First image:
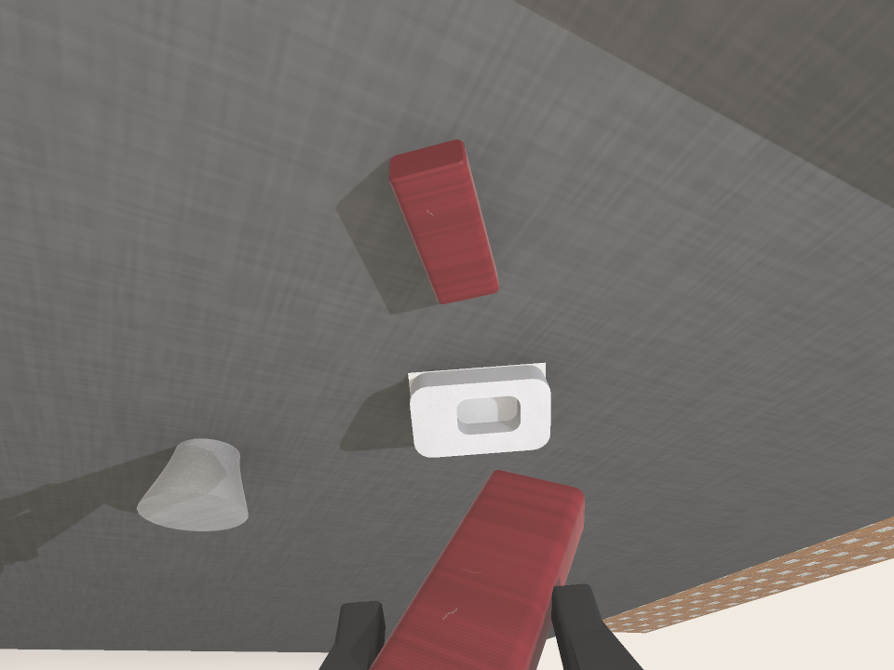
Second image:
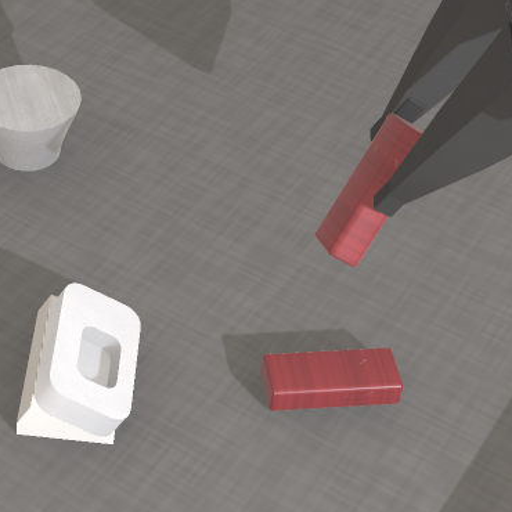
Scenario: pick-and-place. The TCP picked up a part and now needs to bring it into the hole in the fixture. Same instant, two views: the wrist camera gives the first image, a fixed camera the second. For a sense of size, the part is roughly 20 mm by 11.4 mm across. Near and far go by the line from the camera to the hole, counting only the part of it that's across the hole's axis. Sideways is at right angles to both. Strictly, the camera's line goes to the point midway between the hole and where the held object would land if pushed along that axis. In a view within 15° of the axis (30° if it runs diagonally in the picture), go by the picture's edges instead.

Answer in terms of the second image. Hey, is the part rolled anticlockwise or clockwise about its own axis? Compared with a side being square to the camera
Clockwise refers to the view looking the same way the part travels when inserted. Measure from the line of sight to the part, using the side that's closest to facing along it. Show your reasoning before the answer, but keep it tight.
Across its tip, its midline runs from (321, 245) to (346, 258)
Square to the camera, that would run from (321, 243) to (347, 259)
So it's rolled about 25° anticlockwise
So: anticlockwise

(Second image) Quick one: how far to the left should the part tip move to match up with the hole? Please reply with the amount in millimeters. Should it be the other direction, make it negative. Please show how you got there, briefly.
Tip at (334, 251), hole at (99, 356)
Gap along the axis ≈ 92.8 mm
Pushed straight in, it lands at (187, 401)
Its miss has a component of 95.1 px to the right
Scale that way ≈ 2.76 px/mm
Offset = 95.1 / 2.76 = 34.5 mm
So: 34.5

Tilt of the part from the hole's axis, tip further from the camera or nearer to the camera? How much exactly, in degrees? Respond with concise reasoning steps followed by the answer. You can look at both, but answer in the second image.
If it were straight, the part would be seen about 56° from end-on
It's seen about 81° from end-on
Its back end leans 81 - 56 = 25° further from the camera, so its tip points nearer to the camera
So: 25° nearer
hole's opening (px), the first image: (488, 415)
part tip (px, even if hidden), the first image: (536, 498)
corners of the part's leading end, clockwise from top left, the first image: (494, 469), (582, 489), (581, 529), (495, 507)
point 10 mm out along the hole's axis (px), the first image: (491, 429)
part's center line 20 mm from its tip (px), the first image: (504, 568)
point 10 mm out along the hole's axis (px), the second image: (112, 341)
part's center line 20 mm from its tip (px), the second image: (366, 200)
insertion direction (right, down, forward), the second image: [-0.48, 0.63, 0.61]
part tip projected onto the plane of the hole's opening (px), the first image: (489, 327)
